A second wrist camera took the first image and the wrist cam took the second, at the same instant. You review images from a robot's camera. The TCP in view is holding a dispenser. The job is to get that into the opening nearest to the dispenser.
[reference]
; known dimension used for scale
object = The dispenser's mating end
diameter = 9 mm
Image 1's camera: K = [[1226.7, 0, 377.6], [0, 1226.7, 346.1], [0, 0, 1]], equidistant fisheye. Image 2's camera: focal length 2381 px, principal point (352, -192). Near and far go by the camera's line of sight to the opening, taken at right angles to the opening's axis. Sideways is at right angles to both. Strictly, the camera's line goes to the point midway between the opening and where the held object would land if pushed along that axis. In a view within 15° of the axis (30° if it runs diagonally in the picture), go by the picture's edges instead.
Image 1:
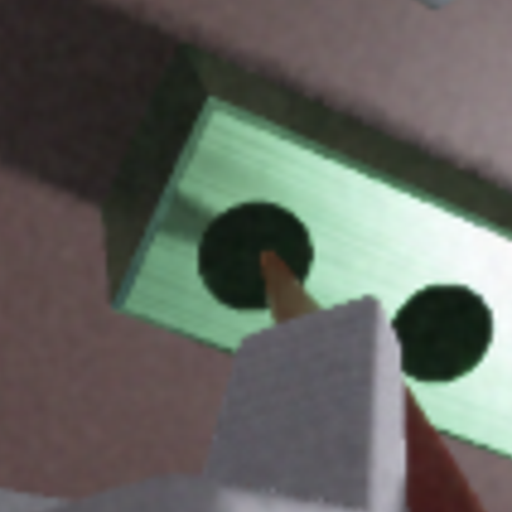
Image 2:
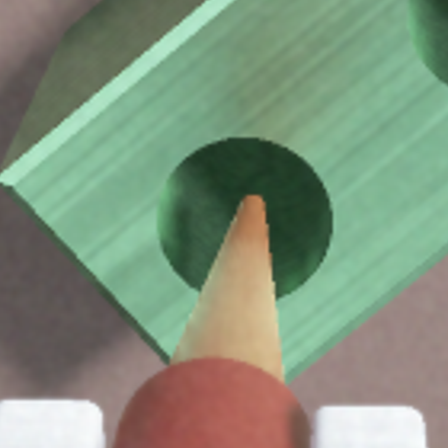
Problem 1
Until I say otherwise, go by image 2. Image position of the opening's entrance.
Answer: (244, 221)
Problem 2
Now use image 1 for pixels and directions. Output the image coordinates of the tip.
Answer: (268, 257)
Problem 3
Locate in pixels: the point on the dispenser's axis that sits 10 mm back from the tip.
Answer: (282, 287)
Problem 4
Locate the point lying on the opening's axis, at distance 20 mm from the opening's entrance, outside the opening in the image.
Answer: (284, 321)
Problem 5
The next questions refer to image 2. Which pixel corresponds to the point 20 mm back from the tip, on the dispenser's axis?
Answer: (236, 308)
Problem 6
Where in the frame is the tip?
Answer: (252, 205)
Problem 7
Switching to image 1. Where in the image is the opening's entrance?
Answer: (255, 257)
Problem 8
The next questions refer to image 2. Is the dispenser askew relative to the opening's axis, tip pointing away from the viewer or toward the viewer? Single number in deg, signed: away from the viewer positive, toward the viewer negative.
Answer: 0
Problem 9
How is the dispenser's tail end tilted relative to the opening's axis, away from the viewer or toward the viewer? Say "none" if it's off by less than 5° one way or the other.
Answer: none
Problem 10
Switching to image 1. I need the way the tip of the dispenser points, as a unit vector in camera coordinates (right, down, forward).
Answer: [-0.23, -0.39, 0.89]
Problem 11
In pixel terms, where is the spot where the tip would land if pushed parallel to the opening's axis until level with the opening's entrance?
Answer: (268, 257)
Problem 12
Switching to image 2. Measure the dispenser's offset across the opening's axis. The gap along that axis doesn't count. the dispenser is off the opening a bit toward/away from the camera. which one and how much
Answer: toward, 1.4 mm
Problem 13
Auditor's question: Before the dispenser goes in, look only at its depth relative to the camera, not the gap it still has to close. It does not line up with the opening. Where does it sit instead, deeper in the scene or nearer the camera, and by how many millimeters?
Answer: Nearer the camera, 1.4 mm
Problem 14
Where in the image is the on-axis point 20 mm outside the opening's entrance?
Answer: (227, 325)
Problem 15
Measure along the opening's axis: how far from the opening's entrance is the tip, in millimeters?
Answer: 0.2 mm
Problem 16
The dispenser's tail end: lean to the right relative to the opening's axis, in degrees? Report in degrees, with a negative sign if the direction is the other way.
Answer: 0
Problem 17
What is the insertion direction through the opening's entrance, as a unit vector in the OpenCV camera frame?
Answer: [0.01, -0.18, 0.98]
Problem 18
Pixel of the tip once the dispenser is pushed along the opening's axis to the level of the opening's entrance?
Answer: (252, 205)
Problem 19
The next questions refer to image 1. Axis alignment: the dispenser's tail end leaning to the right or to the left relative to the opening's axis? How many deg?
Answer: 0°
